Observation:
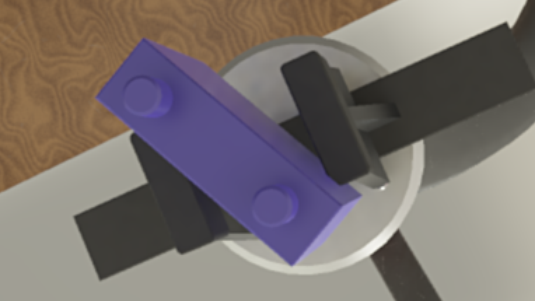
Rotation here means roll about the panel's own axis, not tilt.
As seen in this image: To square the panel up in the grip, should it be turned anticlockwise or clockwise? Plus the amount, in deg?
clockwise, 26°
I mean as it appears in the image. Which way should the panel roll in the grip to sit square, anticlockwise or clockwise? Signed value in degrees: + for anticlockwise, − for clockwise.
-26
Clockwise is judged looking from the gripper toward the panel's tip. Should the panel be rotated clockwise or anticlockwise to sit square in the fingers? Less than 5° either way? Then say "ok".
anticlockwise
